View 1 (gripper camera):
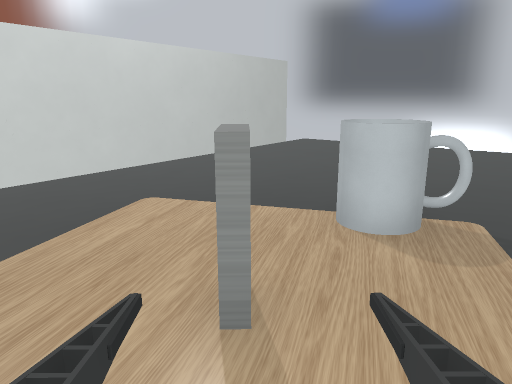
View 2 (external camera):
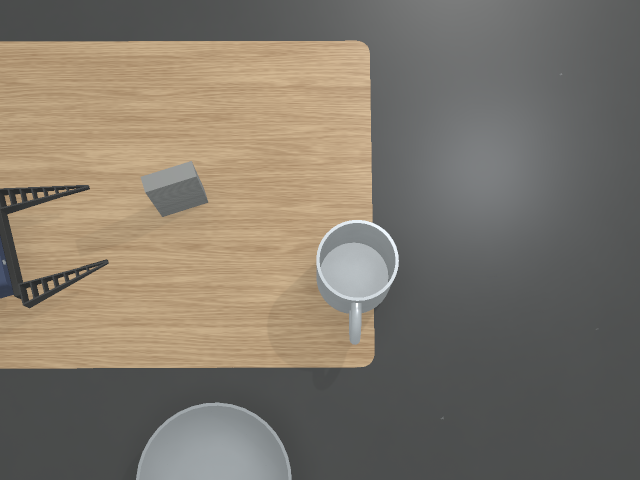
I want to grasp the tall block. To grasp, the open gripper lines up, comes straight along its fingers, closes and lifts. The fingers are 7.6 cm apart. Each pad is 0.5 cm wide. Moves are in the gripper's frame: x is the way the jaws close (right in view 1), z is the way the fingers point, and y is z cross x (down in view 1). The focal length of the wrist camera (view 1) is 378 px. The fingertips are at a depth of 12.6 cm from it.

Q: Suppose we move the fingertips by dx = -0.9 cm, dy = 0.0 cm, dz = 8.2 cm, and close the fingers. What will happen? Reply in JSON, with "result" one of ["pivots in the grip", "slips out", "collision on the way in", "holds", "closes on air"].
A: {"result": "holds"}
